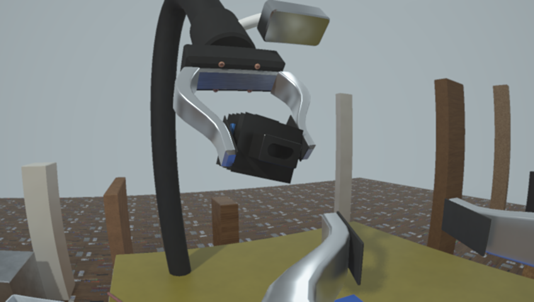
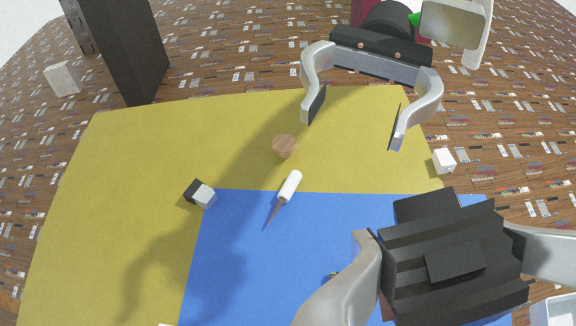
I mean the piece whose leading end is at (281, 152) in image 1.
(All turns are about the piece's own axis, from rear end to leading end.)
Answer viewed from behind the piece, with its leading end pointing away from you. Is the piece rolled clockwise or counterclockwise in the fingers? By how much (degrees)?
17 deg counterclockwise
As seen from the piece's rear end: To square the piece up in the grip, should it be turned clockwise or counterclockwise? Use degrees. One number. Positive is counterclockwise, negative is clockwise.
-17
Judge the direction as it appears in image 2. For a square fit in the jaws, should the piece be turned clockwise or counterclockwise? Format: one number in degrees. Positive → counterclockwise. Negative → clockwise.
-17
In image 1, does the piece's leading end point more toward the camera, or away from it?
Toward
